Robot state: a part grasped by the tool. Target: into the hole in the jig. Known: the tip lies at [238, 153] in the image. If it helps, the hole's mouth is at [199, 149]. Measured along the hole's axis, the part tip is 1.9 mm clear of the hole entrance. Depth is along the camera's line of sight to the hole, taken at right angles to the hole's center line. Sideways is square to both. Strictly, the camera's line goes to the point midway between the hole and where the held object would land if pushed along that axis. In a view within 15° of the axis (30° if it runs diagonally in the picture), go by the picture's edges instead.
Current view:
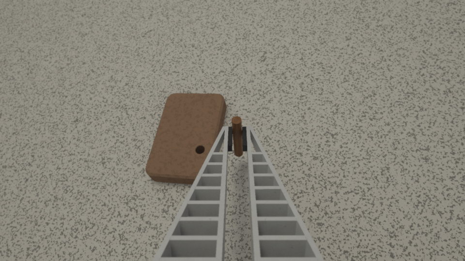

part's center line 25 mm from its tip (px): [236, 124]
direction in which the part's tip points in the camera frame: [0.05, 0.63, 0.78]
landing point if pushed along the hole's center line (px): [239, 154]
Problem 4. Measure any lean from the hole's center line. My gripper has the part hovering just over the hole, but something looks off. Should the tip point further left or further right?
Further right.
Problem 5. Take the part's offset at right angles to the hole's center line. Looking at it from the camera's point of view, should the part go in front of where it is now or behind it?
behind
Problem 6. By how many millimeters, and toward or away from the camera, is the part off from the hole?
13.6 mm toward the camera.
